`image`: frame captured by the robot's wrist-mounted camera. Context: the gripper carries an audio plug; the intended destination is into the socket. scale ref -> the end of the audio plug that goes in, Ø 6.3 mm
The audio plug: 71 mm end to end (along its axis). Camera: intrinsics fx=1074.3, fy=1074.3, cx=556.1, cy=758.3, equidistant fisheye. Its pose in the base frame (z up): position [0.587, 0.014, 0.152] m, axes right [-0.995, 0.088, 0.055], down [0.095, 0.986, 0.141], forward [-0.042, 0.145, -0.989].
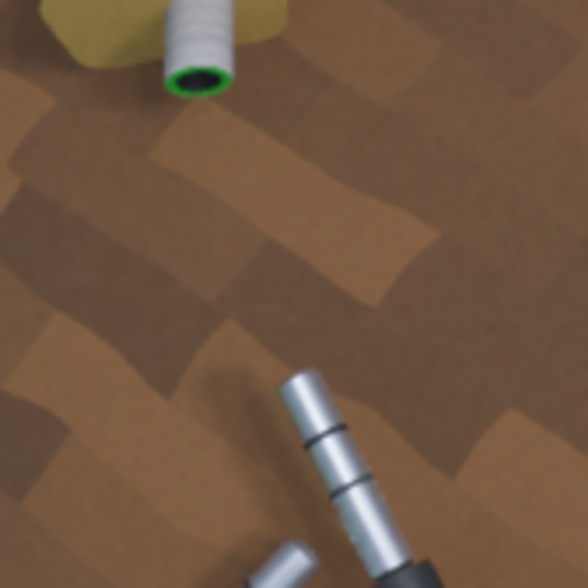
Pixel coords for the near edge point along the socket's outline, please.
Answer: (197, 70)
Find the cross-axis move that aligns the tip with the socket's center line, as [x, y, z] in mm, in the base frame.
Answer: [12.0, 0.0, 0.3]
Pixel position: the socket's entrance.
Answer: (198, 81)
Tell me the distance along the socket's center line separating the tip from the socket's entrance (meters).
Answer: 0.0471 m
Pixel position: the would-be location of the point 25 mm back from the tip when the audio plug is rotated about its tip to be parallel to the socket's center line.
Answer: (309, 562)
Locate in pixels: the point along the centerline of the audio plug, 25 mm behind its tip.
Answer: (378, 541)
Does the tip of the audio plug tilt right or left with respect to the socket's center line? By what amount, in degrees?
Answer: left, 22 degrees
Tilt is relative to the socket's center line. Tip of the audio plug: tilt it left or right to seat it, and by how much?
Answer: Right by 22°
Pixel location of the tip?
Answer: (294, 376)
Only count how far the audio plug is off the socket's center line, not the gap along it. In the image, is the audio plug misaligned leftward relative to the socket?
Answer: No
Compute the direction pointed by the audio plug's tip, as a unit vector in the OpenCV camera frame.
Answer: [-0.45, -0.87, -0.19]
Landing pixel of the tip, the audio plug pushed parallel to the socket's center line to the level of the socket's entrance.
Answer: (281, 68)
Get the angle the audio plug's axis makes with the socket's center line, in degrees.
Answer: 22 degrees
